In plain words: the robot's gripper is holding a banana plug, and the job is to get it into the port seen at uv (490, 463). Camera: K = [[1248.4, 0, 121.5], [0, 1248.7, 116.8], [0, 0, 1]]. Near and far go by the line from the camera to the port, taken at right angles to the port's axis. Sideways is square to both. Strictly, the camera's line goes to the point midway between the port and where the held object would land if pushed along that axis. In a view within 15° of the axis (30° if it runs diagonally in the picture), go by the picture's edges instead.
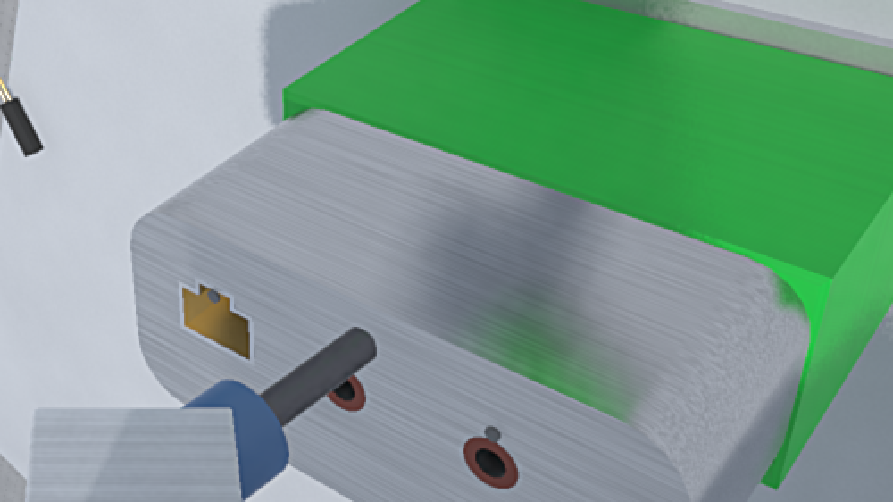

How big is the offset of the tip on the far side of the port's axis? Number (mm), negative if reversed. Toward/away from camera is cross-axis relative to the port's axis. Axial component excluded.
-19.9
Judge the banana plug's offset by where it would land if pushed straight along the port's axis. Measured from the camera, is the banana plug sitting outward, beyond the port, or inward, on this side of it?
Inward
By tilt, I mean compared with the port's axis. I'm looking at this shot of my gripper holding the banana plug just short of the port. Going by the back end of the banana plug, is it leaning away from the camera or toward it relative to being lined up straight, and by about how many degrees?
Away from the camera, 3°
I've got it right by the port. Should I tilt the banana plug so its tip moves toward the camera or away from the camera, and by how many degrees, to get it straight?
Tip away from the camera, 3°
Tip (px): (365, 341)
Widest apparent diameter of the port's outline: 37 px
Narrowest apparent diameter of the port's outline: 22 px
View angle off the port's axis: 50 deg
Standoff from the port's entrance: 16.9 mm
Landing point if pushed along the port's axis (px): (448, 265)
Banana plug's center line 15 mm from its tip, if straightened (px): (281, 418)
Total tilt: 6 deg
